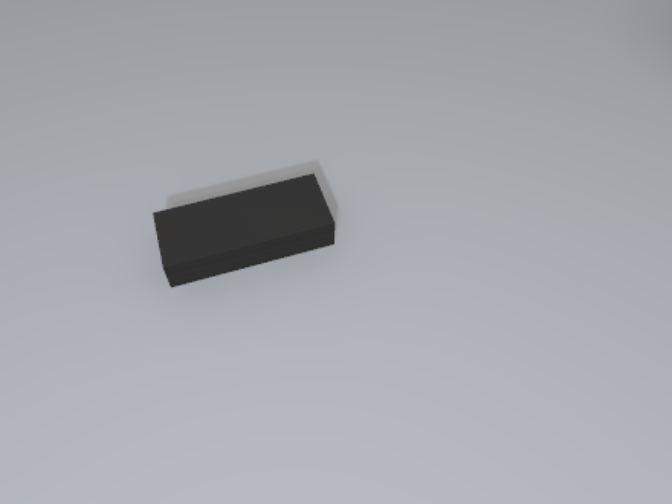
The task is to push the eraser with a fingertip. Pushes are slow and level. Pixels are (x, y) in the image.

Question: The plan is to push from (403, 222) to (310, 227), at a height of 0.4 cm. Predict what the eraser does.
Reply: It slides along with almost no turn.
